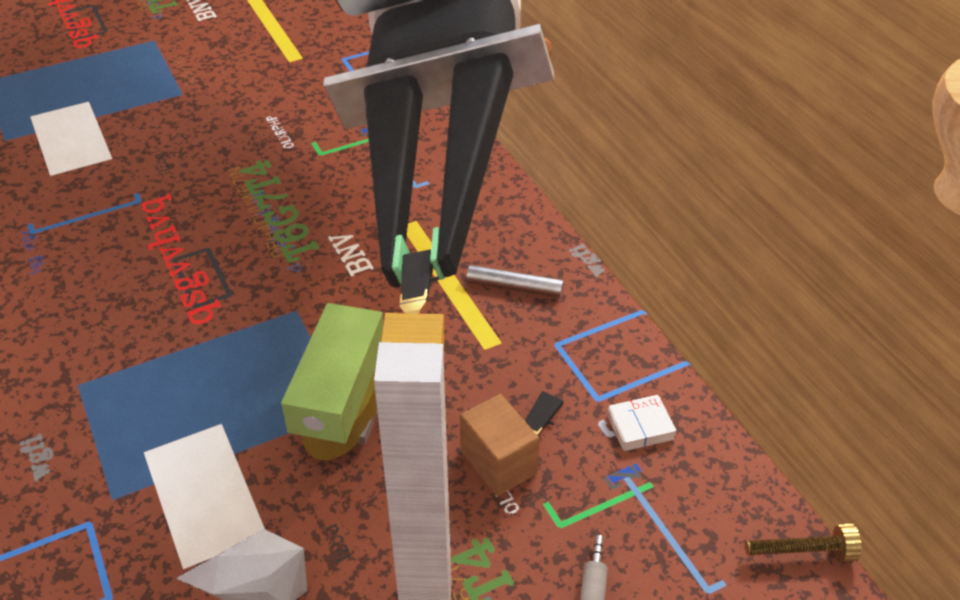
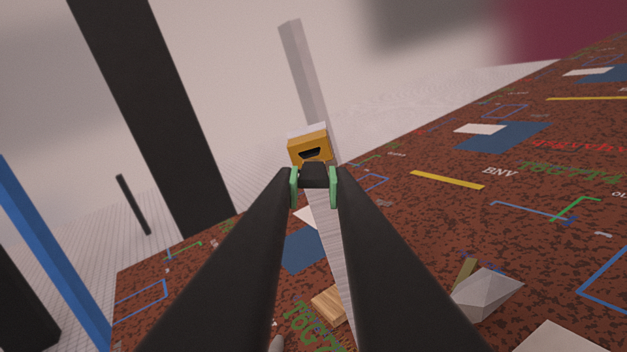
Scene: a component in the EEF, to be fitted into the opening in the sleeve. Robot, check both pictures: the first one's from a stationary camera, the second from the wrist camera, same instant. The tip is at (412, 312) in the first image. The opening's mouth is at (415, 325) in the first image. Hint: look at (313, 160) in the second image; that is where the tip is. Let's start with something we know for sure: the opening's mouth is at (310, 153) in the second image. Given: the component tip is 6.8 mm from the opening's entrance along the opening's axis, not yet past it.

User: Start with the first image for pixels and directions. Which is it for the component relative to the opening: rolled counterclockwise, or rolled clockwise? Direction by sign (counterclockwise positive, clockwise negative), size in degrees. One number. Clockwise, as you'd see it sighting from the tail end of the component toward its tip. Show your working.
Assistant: Across its tip, its midline runs from (405, 313) to (420, 310)
Matched to the opening, that would run from (404, 312) to (421, 312)
So it's rolled about 17° clockwise
So: -17
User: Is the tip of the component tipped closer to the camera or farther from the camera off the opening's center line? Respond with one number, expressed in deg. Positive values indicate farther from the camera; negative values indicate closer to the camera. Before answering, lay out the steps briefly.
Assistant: Tip at (412, 312)
20 mm back along its center line: (417, 268)
If it were straight, that would be at (417, 268)
The difference has a component of 0.0 px farther from the camera
At about 2.19 px/mm, that's 0.0 / 2.19 = 0.0 mm
Its tail end leans asin(0.0 / 20) = 0° that way
So: 0
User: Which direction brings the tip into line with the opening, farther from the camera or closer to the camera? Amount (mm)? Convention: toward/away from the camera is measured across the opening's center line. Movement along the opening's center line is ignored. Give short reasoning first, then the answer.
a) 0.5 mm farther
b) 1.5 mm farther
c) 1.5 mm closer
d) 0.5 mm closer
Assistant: The first image: tip at (412, 312), opening at (415, 325)
The second image: tip at (313, 160), opening at (310, 153)
Let g be the gap along the axis, d the offset away from the first image's camera, and s the offset to the right in the first image
s ≈ -1.1 mm
In the first image it looks 4.0 mm out along the axis: 0.73 g - 0.68 d = 4.0
In the second image it looks 2.8 mm out along the axis: 0.28 g + 0.87 d + 0.41 s = 2.8
Solving: g = 6.9 mm, d = 1.5 mm
So: c
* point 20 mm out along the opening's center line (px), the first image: (419, 280)
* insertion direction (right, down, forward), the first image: [-0.03, 0.71, -0.70]
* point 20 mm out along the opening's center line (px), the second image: (309, 168)
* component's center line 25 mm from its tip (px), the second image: (313, 182)
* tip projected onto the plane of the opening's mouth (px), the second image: (313, 155)
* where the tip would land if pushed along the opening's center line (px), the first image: (411, 328)
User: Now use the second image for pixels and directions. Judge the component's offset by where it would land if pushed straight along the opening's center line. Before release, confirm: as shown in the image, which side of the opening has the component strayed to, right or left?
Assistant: Right
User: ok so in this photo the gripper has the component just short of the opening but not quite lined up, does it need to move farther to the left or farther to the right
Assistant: farther to the left
